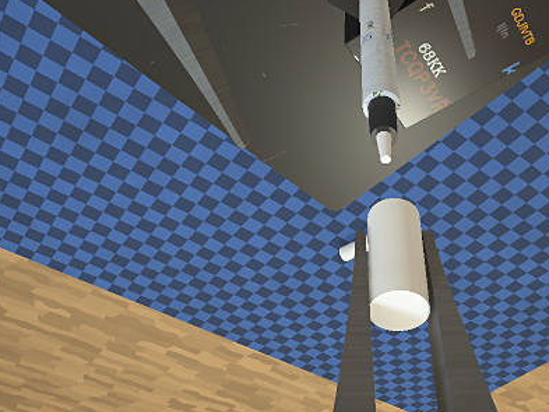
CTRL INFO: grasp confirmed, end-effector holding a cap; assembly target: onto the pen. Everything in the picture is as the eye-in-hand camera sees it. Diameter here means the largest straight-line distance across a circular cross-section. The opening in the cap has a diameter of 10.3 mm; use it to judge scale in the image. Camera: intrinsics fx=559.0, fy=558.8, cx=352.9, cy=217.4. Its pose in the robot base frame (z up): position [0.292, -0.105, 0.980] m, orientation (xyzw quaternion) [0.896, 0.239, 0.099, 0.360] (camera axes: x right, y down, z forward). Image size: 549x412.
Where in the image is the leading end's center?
(393, 217)

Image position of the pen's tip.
(385, 159)

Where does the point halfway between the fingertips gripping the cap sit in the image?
(392, 235)

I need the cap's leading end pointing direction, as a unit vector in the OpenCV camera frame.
[0.02, -0.65, 0.76]

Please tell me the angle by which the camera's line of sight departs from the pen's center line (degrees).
38°

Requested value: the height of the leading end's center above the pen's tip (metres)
0.030 m

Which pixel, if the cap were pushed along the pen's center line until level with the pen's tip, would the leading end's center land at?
(387, 146)

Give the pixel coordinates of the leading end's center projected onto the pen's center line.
(391, 231)

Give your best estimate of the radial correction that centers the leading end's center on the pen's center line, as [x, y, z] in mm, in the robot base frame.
[2.1, -4.4, 0.0]

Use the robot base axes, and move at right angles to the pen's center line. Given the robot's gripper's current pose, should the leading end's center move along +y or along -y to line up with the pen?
-y

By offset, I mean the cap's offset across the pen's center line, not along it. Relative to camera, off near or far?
Near

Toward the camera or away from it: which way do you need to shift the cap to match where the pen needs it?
Away

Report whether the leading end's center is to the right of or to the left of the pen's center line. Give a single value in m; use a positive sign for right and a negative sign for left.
0.001

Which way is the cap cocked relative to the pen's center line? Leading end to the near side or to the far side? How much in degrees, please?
Far side, 3°

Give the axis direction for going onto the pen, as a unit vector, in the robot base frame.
[0.00, 0.00, -1.00]

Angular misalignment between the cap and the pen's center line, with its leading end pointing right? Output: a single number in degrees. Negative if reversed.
1
